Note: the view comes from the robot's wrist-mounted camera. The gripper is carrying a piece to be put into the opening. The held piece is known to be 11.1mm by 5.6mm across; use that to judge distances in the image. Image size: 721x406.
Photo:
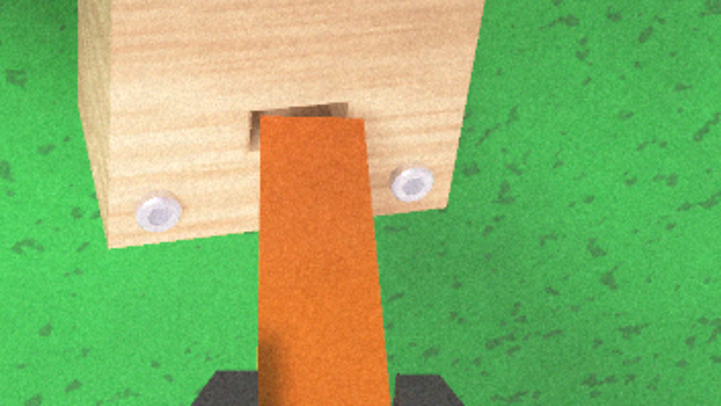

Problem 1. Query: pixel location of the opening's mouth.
x=299, y=130
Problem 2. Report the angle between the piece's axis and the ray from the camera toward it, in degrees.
40
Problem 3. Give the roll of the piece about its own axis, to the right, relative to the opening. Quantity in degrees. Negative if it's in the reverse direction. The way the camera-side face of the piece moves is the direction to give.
-3
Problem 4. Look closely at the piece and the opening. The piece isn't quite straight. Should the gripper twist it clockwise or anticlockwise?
clockwise
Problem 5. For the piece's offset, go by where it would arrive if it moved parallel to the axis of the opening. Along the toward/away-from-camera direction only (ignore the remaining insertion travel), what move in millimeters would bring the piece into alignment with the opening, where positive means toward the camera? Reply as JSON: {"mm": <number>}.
{"mm": -2.8}
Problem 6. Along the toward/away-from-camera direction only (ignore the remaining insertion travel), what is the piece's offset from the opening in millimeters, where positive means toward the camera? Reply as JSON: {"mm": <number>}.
{"mm": 2.8}
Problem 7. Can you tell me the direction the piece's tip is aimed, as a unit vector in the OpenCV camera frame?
[0.02, -0.51, 0.86]
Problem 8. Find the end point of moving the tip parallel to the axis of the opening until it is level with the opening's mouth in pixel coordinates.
x=301, y=109
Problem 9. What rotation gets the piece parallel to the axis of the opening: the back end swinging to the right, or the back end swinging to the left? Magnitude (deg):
14 degrees right
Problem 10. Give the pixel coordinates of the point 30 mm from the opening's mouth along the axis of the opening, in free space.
x=386, y=333
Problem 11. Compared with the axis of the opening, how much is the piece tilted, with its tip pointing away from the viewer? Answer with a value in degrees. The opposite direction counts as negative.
5
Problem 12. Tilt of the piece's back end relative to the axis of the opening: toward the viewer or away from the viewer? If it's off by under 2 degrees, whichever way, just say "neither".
toward
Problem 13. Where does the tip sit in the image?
x=311, y=132
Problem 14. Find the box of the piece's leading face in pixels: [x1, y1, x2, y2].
[267, 117, 355, 147]
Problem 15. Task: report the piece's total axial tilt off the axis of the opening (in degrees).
15
